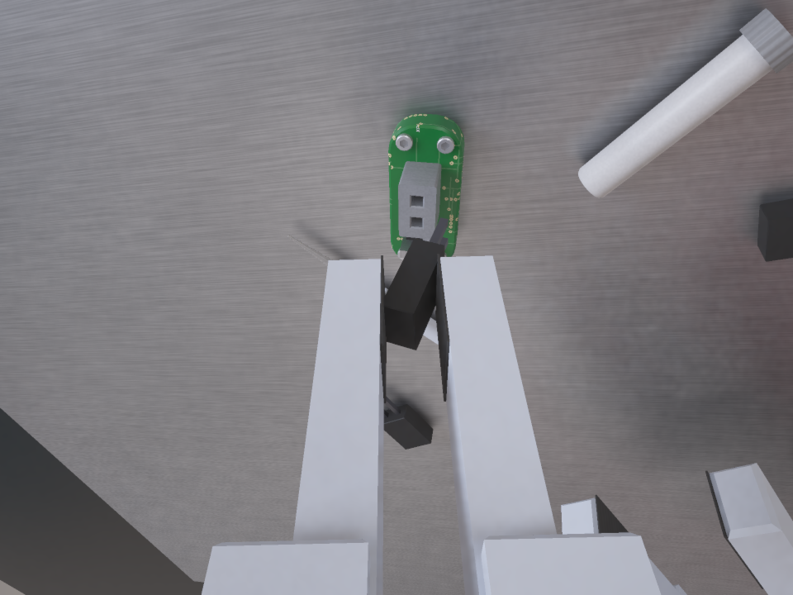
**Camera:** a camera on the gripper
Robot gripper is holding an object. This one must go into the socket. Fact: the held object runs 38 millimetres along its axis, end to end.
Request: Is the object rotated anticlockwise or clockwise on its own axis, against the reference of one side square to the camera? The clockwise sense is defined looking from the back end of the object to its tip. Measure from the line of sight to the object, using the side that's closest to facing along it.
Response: Anticlockwise

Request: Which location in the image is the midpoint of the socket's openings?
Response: (416, 212)

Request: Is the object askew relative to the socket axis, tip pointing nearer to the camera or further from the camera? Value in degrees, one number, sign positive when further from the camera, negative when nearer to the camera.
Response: -11

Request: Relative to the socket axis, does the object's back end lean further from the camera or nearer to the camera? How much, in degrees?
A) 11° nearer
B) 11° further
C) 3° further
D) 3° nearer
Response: B

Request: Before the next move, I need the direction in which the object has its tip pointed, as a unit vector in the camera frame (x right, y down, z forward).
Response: [0.36, -0.74, 0.56]

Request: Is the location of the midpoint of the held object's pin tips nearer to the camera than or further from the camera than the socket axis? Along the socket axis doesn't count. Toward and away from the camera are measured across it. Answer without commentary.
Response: Nearer

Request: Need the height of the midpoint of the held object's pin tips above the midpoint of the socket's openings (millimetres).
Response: 8 mm

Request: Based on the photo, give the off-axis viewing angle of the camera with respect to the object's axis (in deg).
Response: 47°

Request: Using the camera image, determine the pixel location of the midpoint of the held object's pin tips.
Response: (444, 230)

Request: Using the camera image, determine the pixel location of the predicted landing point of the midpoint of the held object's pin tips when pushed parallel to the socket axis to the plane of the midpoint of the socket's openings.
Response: (447, 215)

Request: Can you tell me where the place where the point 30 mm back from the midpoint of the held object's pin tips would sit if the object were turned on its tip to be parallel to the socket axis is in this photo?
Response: (432, 298)

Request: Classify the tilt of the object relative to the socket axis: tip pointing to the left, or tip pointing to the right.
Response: Right

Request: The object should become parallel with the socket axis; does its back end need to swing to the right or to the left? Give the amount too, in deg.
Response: Right, 11°
